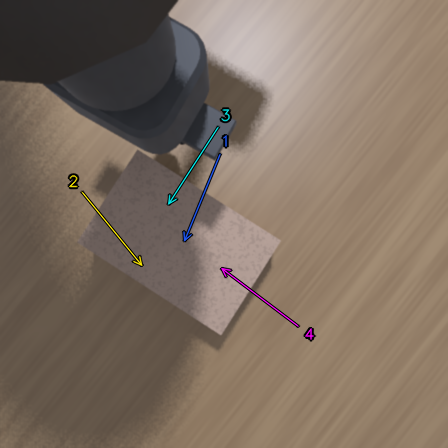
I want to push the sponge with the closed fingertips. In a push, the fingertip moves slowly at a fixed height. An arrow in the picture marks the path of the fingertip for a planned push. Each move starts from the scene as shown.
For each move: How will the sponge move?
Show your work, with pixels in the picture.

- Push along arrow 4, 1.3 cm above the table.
Center of mass: (182, 240)
Path: (298, 326) to (222, 268)
Looking along the push, its line passes 0.1 cm right of the center of mass.
That leaves almost no lever to turn it.
Answer: It slides along with almost no turn.

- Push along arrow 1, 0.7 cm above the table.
Center of mass: (182, 240)
Path: (220, 154) to (184, 240)
Looking along the push, its line passes 0.1 cm left of the center of mass.
That leaves almost no lever to turn it.
Answer: It slides along with almost no turn.
